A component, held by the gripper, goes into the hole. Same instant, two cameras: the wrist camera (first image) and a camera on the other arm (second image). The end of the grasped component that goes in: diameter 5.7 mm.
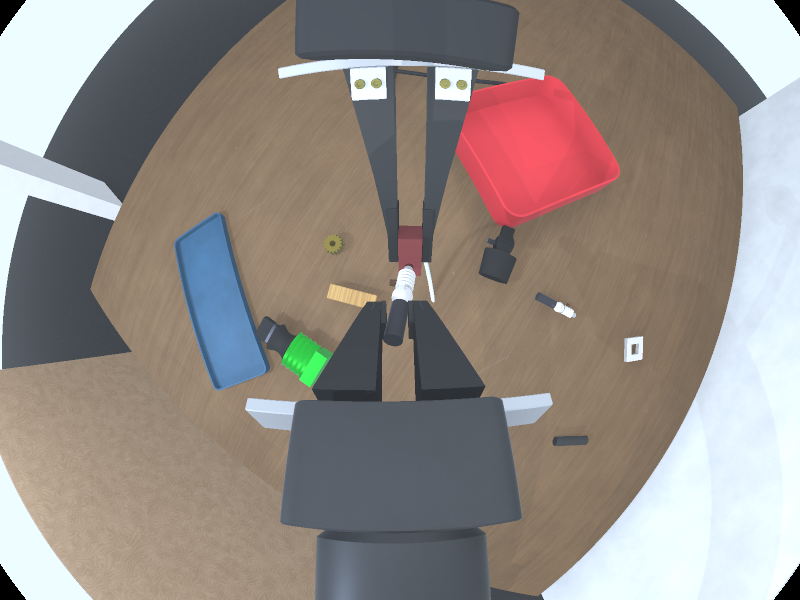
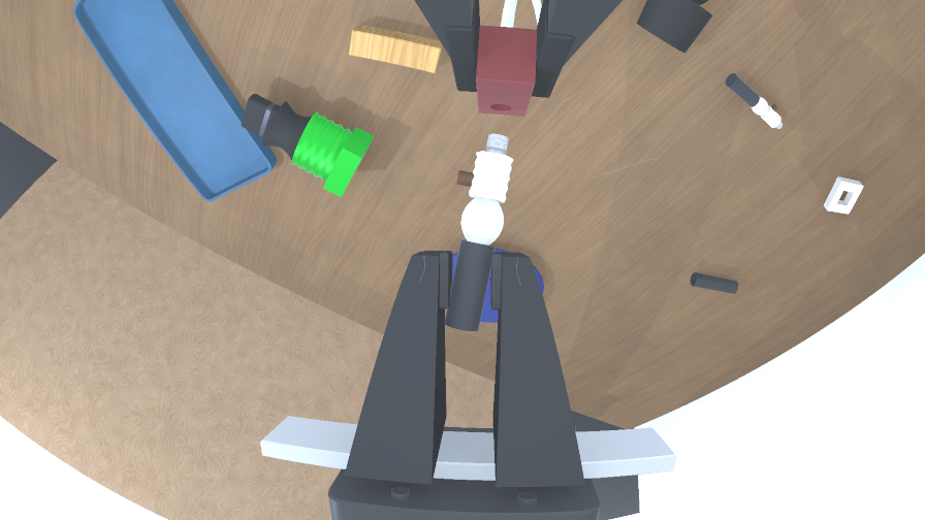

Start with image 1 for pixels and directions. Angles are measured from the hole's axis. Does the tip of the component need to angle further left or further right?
Further left
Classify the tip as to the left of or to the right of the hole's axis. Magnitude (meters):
0.000 m
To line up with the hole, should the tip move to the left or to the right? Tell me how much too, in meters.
0.000 m
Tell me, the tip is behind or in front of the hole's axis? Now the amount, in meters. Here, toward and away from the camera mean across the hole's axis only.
0.008 m in front
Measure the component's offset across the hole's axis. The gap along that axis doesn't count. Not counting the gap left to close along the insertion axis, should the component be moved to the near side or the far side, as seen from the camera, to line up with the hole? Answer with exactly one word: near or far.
far
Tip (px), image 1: (408,269)
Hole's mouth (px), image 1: (409,267)
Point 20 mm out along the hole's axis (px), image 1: (408,288)
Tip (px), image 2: (498,136)
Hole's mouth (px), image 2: (501,107)
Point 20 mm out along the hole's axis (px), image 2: (496,171)
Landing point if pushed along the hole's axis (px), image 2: (501,98)
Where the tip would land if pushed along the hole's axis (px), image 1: (408,257)
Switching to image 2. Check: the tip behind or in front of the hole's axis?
In front
